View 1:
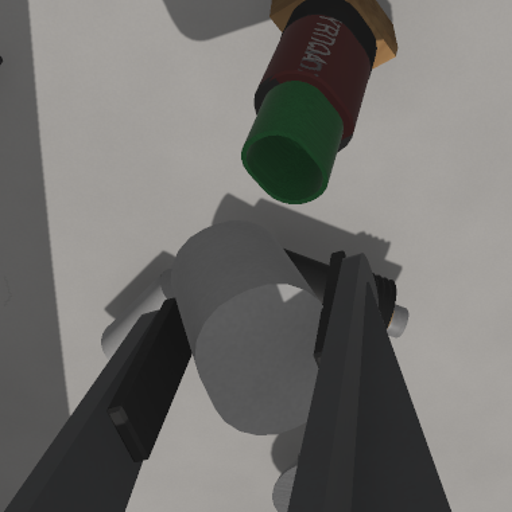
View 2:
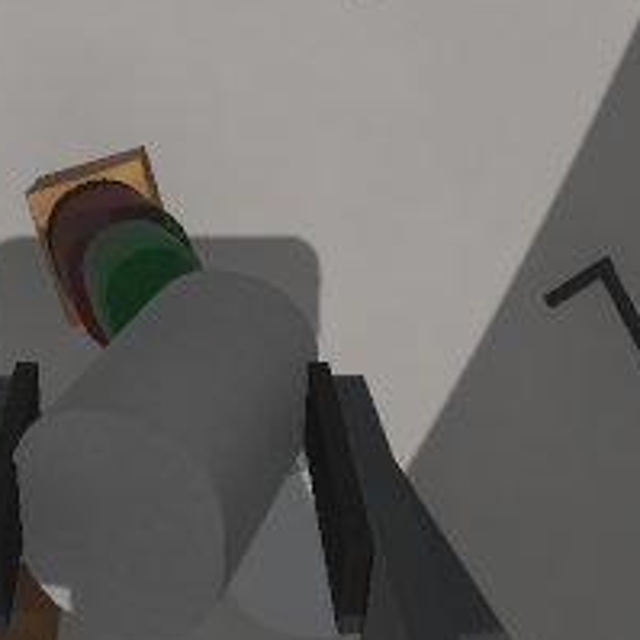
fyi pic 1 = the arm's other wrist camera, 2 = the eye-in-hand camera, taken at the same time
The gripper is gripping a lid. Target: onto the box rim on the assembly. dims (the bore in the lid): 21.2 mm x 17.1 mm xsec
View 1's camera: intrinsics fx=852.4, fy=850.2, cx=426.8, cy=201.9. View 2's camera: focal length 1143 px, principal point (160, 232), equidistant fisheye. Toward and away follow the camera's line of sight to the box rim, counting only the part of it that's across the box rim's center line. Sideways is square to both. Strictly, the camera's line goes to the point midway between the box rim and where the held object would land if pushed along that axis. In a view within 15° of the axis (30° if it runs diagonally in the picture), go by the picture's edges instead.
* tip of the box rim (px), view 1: (284, 168)
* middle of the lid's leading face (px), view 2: (229, 371)
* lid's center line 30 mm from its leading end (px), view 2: (124, 518)
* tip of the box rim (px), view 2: (159, 308)
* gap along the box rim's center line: 34.7 mm
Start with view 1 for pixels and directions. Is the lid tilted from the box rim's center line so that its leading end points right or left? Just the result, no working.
left
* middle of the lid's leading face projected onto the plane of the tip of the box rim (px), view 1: (277, 170)
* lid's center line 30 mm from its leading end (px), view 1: (269, 355)
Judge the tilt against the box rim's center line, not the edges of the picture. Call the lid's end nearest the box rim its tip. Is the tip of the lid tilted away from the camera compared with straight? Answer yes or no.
yes
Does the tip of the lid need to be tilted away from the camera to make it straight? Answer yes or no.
no
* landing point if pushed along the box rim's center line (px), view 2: (171, 306)
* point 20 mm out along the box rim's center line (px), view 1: (262, 229)
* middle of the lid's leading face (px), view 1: (234, 284)
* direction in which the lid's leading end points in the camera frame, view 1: [-0.38, -0.27, 0.89]
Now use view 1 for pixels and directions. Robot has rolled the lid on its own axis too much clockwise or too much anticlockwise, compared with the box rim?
clockwise
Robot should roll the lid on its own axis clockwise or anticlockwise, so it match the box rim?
anticlockwise
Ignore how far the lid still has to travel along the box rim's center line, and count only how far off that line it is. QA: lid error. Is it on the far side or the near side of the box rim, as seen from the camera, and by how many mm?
Far side, 1.2 mm
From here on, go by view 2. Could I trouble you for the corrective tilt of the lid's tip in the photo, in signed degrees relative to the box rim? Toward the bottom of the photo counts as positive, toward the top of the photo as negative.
+12°
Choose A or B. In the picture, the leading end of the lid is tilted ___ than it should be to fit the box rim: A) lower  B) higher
B
